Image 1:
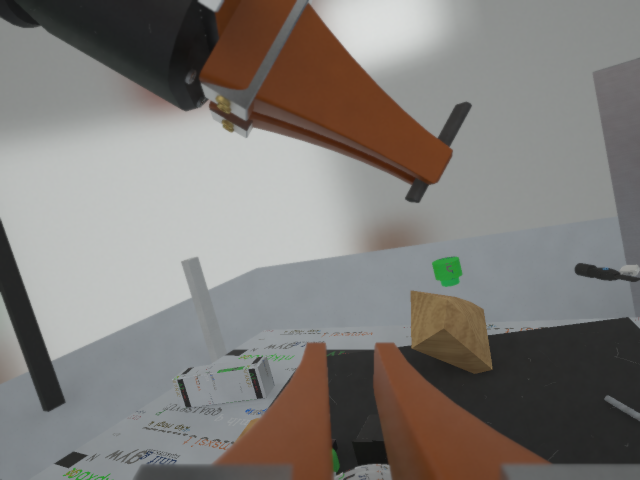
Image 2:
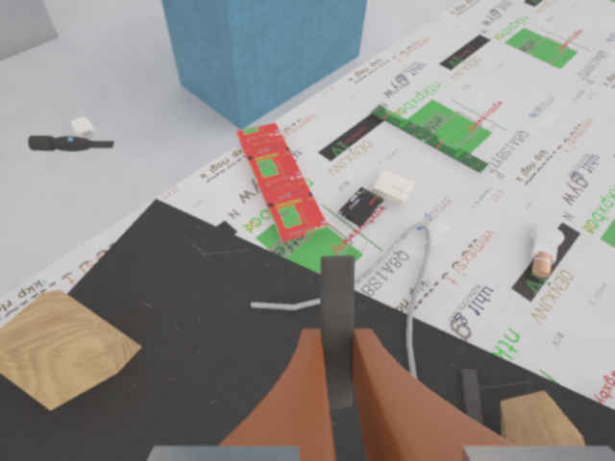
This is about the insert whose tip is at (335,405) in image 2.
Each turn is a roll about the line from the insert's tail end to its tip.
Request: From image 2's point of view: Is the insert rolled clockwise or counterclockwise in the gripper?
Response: Counterclockwise
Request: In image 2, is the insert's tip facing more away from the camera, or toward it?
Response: Away
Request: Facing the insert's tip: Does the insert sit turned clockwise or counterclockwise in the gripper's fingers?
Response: Clockwise
